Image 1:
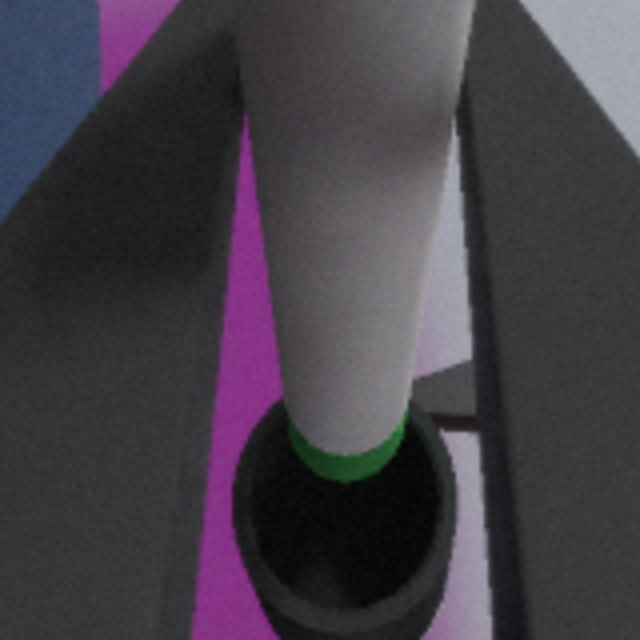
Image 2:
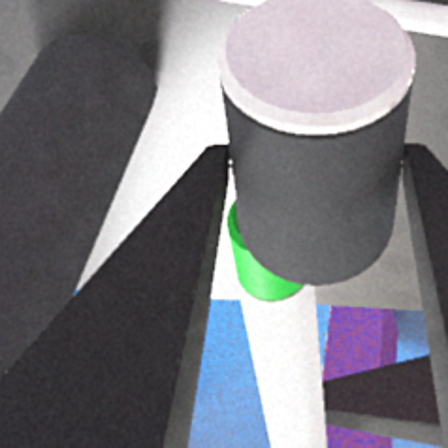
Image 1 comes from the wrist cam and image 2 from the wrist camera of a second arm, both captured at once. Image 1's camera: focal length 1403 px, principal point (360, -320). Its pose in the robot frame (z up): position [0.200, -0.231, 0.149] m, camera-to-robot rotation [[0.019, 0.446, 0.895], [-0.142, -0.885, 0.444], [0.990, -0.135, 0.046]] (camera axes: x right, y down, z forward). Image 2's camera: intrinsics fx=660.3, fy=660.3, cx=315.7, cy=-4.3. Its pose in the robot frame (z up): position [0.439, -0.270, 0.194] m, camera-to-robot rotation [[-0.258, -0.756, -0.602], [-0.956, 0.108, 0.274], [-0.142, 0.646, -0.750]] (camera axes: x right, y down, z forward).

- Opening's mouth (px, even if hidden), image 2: (316, 210)

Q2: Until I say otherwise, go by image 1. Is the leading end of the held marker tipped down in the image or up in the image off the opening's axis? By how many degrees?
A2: Up, 2 degrees

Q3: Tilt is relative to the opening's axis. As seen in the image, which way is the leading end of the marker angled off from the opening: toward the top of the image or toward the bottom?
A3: top
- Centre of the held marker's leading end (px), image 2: (266, 212)
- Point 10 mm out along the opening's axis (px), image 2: (316, 248)
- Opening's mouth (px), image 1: (344, 497)
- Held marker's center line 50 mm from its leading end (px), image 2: (289, 372)

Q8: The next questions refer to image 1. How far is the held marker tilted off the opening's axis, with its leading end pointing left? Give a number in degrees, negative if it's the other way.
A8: +2

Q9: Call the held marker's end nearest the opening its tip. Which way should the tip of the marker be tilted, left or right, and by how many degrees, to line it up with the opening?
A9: Right, 2 degrees
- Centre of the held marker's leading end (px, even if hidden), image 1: (345, 416)
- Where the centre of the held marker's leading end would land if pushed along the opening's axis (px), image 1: (346, 417)
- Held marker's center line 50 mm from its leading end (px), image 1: (348, 265)

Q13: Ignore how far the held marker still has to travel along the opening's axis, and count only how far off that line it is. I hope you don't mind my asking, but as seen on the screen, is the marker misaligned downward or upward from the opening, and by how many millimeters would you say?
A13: Upward, 7.1 mm
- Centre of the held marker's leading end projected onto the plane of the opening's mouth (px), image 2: (266, 210)
